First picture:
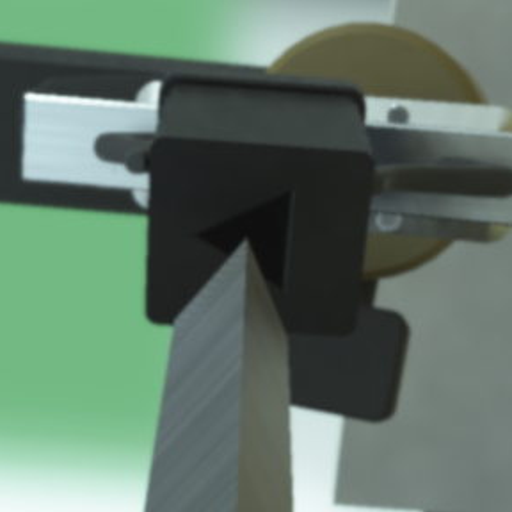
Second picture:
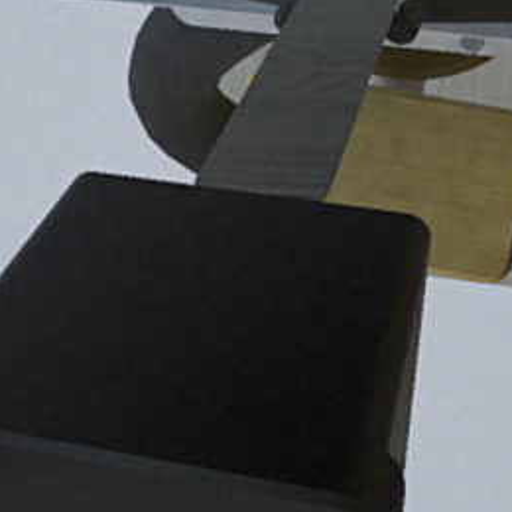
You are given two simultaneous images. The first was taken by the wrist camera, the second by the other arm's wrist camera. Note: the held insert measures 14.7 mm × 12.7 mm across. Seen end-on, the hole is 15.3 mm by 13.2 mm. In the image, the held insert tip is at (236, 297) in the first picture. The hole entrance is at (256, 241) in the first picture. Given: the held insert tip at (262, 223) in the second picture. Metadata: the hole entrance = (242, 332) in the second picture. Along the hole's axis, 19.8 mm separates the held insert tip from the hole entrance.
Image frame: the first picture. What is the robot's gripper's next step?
Roll the held insert 25° clockwise, as seen from its tail end. Shift the held insert 2.6 mm right. Then guide it straight in.
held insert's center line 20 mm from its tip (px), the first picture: (232, 375)
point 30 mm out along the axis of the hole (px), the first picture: (255, 334)
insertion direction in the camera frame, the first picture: [-0.03, -0.42, 0.91]
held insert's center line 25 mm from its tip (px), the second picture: (306, 122)
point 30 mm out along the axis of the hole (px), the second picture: (304, 182)
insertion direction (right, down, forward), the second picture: [-0.25, 0.46, -0.85]
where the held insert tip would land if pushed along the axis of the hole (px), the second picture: (215, 328)
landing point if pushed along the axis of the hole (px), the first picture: (239, 239)

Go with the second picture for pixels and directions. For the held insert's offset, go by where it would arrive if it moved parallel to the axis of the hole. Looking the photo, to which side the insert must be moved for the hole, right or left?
Right

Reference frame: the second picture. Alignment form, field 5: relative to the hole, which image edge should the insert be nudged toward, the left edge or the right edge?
Right edge
